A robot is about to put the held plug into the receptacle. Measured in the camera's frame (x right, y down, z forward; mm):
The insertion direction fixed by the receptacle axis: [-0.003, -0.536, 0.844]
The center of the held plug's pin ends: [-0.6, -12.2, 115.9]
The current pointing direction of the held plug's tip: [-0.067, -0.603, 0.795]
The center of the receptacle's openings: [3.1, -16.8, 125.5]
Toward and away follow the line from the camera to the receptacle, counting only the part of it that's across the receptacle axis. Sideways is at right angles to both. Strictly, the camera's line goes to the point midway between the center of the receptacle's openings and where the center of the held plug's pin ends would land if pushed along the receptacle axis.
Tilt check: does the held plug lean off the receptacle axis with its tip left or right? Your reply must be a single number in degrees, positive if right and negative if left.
-4
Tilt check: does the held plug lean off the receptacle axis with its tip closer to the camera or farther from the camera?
closer
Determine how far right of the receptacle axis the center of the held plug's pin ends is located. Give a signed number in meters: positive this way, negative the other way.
-0.0037
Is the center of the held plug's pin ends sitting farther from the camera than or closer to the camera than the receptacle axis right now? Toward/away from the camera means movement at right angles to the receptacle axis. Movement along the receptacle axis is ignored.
closer
